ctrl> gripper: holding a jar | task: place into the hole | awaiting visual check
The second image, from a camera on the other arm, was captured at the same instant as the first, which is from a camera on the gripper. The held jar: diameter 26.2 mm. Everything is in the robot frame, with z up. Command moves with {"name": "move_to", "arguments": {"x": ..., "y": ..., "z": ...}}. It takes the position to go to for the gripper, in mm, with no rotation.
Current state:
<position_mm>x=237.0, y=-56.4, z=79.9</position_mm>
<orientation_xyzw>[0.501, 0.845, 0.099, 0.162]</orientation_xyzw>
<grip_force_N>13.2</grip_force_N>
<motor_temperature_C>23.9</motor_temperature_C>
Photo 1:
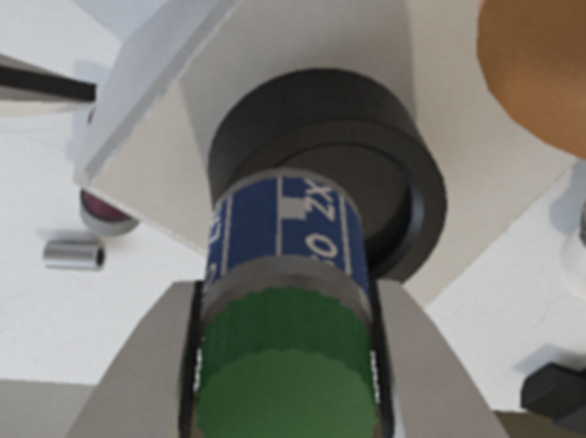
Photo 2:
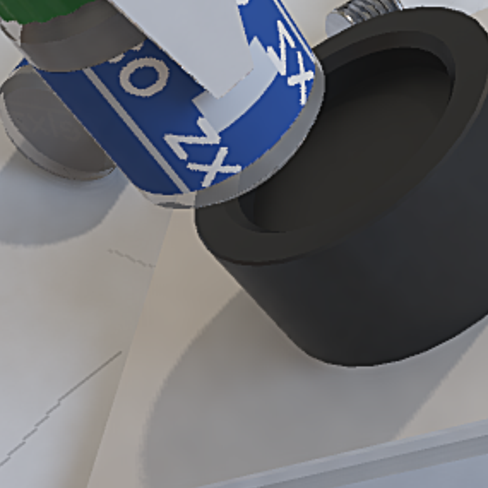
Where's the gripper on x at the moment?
237.0 mm
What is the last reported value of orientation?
[0.501, 0.845, 0.099, 0.162]
